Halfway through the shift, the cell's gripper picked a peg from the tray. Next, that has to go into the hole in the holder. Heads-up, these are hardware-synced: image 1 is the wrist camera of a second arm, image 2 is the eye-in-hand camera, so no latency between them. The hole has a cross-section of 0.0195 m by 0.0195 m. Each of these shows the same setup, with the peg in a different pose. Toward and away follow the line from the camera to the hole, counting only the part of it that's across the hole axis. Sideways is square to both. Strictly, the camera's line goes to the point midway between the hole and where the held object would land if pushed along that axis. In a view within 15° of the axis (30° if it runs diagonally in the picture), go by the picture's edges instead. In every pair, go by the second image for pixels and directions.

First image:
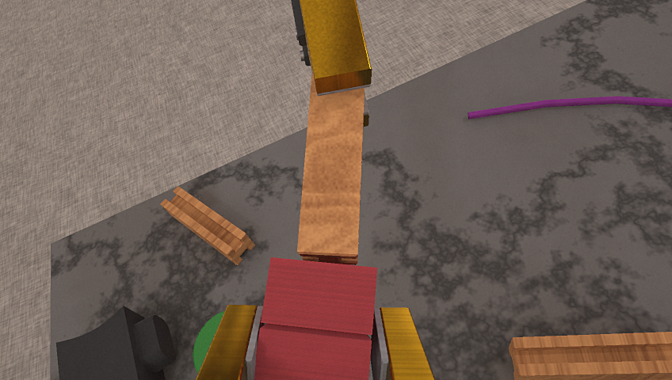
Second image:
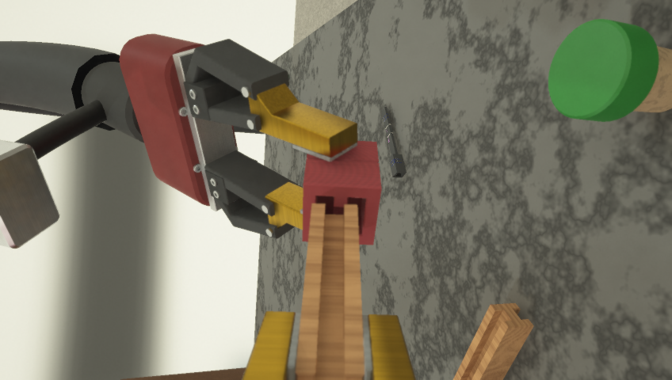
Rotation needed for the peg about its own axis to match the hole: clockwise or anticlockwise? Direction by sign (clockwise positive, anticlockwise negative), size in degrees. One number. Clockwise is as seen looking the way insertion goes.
2
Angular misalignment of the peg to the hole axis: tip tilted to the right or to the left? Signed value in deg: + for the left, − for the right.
0
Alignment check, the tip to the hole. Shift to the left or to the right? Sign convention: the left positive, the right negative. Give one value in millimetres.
-2.3
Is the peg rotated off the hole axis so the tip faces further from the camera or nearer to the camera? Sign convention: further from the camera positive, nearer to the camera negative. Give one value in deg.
3
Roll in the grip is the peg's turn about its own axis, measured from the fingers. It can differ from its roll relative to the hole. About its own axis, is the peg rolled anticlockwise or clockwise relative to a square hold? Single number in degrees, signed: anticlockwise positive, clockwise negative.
0
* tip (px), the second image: [334, 221]
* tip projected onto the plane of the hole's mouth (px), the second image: [334, 216]
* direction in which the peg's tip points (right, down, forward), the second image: [0.01, -0.57, 0.82]

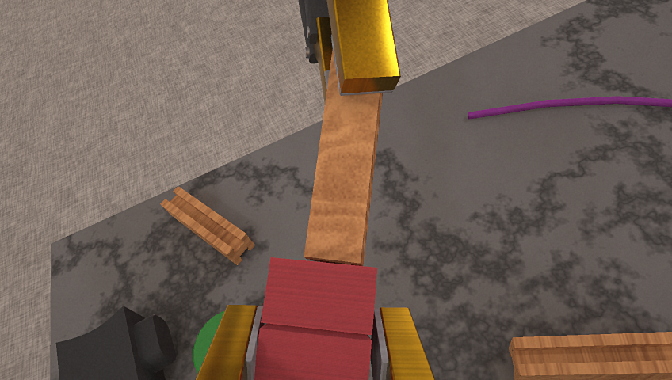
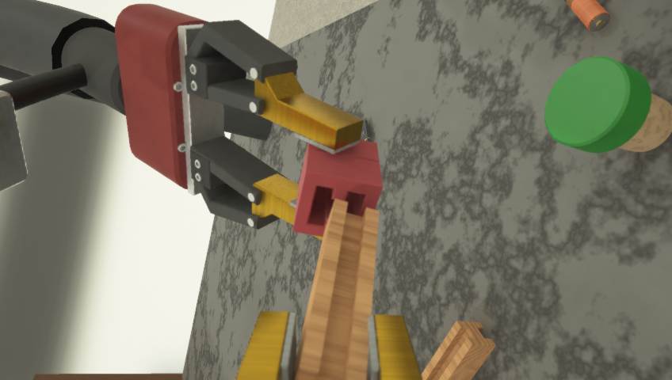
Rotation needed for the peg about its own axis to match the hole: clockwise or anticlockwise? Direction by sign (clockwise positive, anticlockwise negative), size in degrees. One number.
-2
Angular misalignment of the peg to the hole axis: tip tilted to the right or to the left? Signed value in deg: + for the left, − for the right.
-7
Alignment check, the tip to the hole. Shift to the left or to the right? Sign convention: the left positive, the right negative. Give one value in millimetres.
6.0
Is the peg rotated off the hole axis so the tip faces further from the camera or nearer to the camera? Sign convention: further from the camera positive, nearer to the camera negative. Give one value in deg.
0
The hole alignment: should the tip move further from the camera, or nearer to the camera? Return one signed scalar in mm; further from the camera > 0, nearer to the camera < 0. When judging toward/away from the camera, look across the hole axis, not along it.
-2.8
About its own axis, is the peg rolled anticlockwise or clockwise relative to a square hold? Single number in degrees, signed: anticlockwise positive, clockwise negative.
-13
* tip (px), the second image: [351, 220]
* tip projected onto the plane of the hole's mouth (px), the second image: [350, 215]
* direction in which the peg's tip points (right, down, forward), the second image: [0.12, -0.58, 0.81]

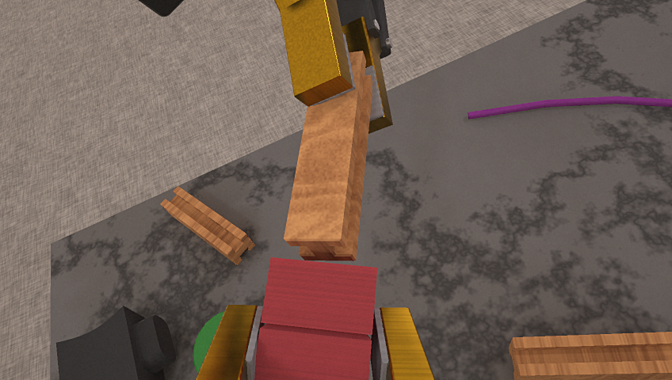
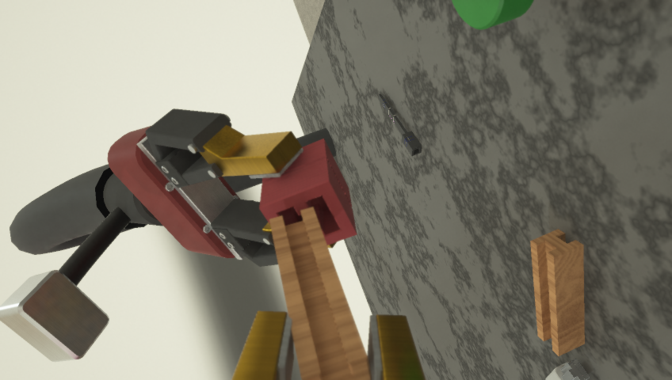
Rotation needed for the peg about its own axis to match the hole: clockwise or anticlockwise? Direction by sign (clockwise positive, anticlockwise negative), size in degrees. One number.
-13
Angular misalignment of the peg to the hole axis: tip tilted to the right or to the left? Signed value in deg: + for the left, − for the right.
9
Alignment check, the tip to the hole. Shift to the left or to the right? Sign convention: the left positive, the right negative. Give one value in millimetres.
-5.6
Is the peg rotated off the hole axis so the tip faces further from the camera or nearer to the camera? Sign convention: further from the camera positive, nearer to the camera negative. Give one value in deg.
4
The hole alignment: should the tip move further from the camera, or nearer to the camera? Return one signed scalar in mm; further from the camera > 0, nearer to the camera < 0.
0.1
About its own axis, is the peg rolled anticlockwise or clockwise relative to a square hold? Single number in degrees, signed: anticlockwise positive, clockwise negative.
12
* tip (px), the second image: [296, 229]
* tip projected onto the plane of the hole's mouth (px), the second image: [295, 222]
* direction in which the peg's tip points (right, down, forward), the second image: [-0.24, -0.50, 0.83]

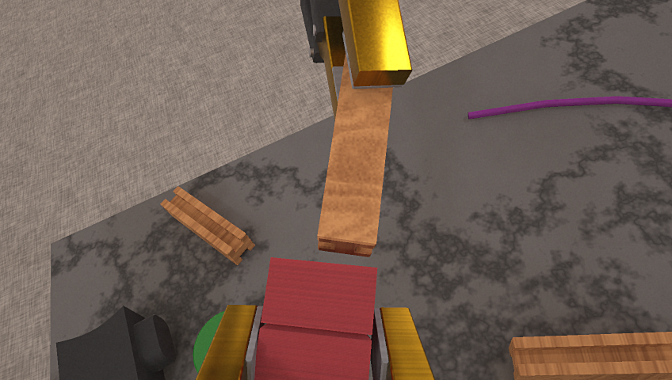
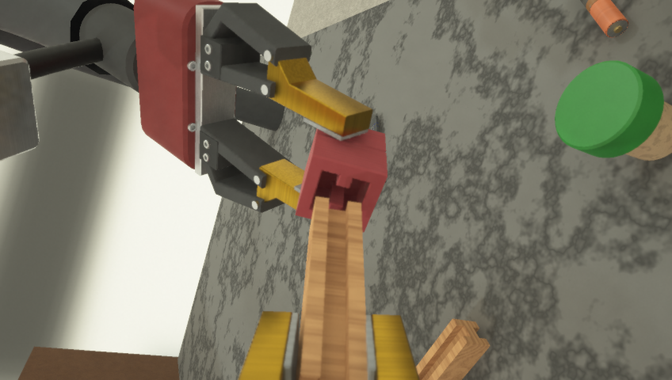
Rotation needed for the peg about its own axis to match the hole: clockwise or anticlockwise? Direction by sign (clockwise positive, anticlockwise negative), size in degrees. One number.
6
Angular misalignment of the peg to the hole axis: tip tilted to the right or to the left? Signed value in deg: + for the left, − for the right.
3
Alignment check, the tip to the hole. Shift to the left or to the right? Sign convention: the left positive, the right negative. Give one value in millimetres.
-1.2
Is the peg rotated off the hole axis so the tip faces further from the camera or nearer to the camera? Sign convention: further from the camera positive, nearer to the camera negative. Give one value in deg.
-2
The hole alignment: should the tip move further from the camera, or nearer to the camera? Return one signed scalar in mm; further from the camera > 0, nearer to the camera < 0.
-4.4
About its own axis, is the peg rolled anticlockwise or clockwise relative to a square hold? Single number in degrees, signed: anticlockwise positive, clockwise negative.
-8
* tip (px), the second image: [334, 215]
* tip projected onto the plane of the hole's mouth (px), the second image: [335, 204]
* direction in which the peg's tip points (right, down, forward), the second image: [0.02, -0.61, 0.79]

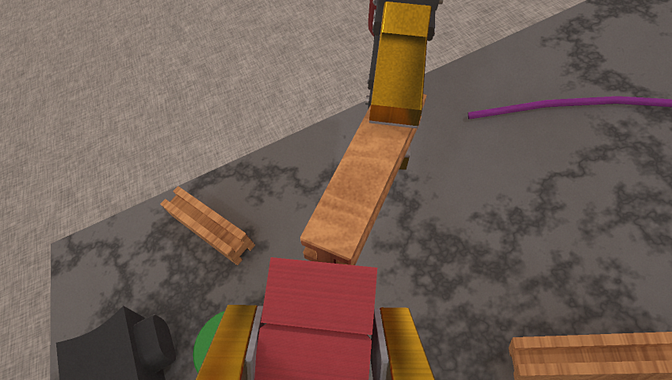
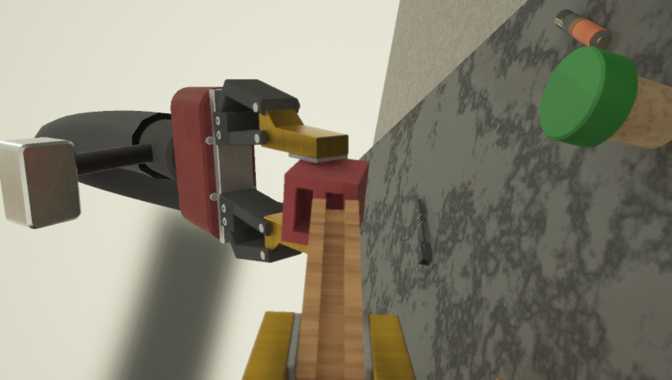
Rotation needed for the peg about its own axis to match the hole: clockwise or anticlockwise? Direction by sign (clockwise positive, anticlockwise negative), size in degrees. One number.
1
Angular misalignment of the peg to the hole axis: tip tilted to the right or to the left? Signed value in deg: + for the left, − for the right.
18
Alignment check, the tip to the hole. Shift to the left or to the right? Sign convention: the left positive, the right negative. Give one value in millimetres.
6.2
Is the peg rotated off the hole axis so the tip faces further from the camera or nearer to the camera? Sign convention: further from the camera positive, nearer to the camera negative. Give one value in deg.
-12
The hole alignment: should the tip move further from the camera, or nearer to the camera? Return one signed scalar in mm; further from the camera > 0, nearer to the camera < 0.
5.0
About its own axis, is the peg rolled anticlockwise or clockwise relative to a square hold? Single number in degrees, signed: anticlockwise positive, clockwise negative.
-1
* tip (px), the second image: [334, 215]
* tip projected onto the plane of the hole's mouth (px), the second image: [336, 212]
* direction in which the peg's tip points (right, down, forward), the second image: [0.02, -0.61, 0.79]
